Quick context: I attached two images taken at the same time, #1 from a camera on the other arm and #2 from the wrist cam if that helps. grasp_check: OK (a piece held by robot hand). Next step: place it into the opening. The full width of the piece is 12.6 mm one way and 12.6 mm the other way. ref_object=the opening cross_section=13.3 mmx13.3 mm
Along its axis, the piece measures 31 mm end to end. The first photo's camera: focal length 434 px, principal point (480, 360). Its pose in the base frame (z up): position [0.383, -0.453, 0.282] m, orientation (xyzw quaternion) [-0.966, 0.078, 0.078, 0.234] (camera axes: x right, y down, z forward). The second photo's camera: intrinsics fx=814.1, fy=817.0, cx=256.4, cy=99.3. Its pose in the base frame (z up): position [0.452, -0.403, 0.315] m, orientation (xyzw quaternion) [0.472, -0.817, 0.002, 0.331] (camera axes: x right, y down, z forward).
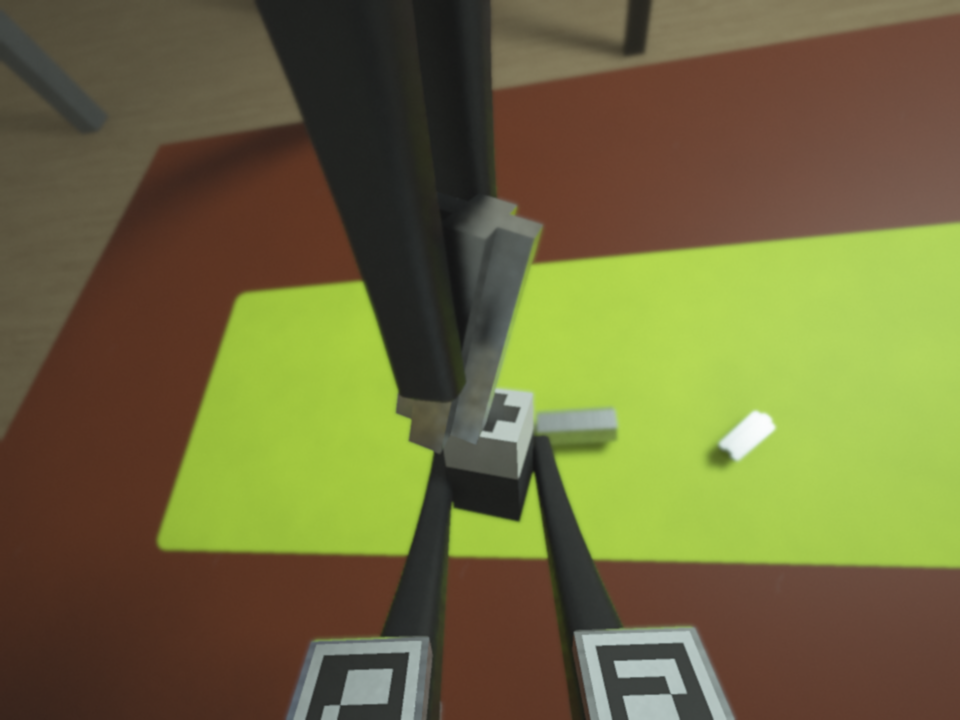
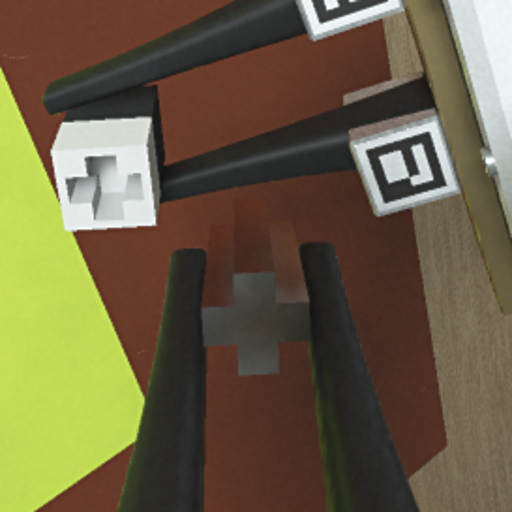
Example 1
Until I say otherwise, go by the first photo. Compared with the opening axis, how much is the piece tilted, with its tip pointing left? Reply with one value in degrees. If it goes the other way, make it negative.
15
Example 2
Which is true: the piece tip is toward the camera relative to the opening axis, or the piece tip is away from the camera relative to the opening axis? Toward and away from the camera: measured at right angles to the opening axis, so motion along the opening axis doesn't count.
toward
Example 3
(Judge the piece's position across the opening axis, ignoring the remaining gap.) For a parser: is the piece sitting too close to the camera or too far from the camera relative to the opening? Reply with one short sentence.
It is too close to the camera.
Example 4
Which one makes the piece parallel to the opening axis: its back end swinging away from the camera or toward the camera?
away
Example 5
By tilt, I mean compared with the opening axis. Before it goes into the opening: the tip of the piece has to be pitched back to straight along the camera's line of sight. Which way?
Toward the lens
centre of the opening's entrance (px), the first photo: (488, 410)
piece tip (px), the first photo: (441, 418)
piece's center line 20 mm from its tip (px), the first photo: (464, 301)
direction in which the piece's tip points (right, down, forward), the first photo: [-0.19, 0.78, 0.60]
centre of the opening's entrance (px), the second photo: (104, 188)
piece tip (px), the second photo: (252, 237)
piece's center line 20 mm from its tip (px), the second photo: (254, 288)
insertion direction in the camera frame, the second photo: [-0.04, -0.43, 0.90]
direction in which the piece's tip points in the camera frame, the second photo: [-0.02, -0.16, 0.99]
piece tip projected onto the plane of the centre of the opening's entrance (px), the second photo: (248, 173)
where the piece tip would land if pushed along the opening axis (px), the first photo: (455, 504)
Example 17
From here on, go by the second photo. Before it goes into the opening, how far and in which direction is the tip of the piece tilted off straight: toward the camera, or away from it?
16° away from the camera
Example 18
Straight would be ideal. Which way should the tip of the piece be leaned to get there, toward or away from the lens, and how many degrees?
Toward the lens, 16°
